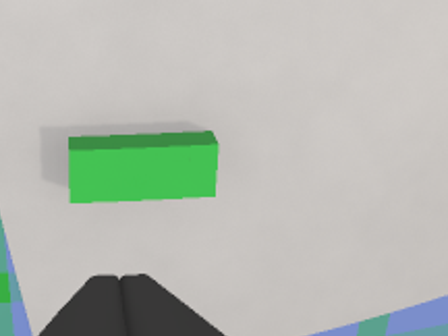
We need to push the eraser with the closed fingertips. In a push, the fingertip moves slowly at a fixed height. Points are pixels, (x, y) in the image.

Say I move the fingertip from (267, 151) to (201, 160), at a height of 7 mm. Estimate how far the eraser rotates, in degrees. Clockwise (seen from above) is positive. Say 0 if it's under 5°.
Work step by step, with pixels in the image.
In the image, it goes mostly left.
The center of mass is at (142, 167).
The push's line passes through the center of mass.
Pushing left, through the center of mass, slides it with almost no turn.
Answer: 0
